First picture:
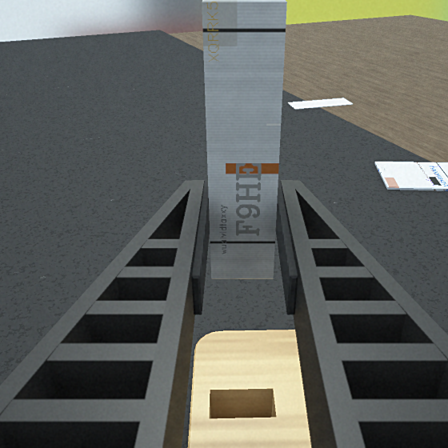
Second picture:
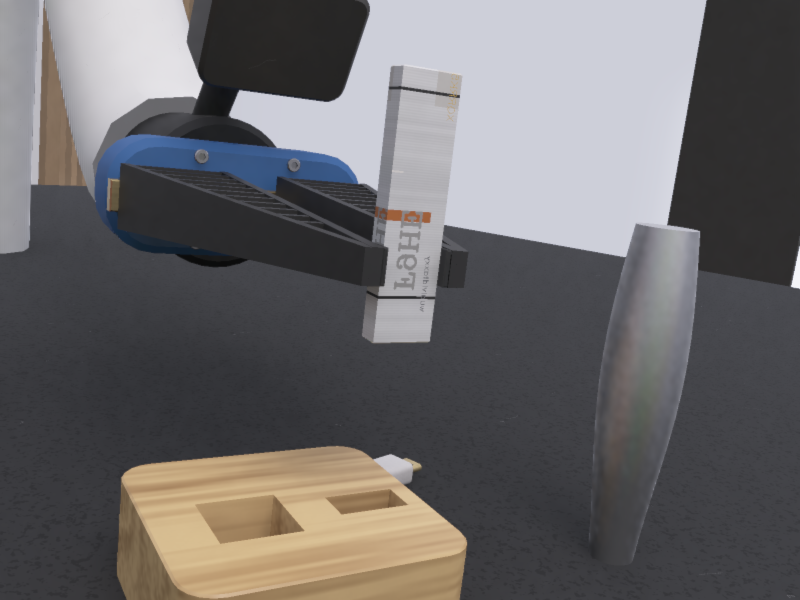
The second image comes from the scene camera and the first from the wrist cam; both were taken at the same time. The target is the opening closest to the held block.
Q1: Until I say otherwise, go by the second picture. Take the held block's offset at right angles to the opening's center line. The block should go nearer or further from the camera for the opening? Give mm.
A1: Further, 4.2 mm.

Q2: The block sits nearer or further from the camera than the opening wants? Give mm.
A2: Nearer, 4.2 mm.

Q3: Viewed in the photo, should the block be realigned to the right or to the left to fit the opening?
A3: Left

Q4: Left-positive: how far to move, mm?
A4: 2.6 mm

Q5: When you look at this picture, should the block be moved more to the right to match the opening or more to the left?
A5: left
